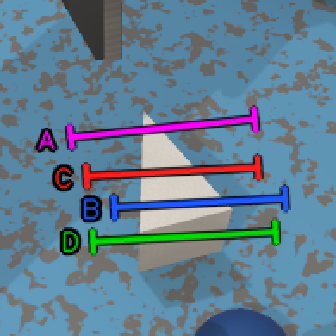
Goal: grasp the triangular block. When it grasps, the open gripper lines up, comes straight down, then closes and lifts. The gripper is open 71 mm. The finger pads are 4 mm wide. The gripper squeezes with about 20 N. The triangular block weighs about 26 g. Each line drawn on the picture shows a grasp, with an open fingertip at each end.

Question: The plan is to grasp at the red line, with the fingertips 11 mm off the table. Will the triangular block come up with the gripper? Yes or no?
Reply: Yes
